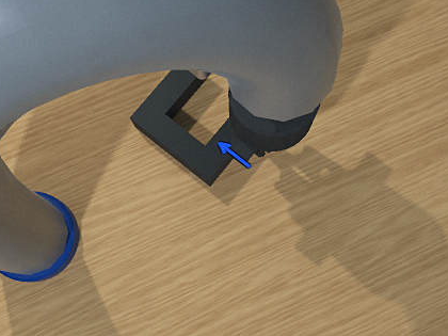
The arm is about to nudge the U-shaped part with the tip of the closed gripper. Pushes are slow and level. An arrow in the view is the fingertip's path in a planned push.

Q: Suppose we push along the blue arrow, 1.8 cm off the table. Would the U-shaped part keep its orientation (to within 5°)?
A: Yes.
